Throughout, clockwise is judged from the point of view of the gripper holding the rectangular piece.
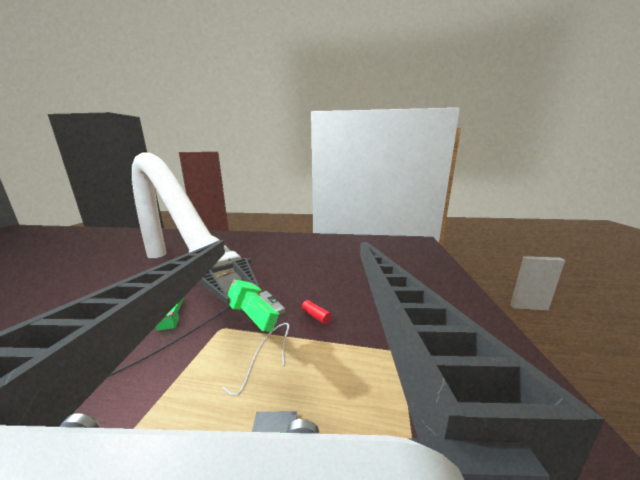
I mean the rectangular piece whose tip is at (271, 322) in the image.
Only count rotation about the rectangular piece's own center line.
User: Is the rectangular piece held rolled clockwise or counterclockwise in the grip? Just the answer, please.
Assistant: Counterclockwise
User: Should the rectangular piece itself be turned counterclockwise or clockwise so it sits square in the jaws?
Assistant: Clockwise
